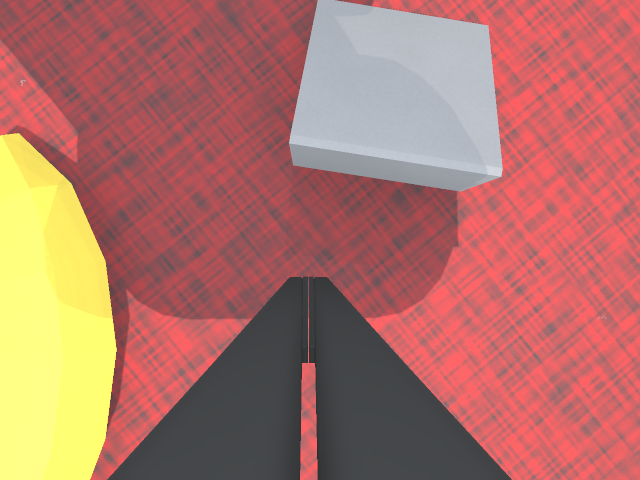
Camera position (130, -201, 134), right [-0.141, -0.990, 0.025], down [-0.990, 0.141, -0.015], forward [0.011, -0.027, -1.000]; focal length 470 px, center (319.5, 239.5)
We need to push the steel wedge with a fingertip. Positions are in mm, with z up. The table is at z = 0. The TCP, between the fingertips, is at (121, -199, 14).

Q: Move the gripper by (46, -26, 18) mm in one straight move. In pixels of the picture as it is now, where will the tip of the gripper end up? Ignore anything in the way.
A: (397, 63)

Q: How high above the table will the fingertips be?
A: 32 mm

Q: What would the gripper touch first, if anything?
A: The steel wedge

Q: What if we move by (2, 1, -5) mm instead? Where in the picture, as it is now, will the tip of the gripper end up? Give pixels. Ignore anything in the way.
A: (304, 272)

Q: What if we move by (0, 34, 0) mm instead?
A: (174, 302)
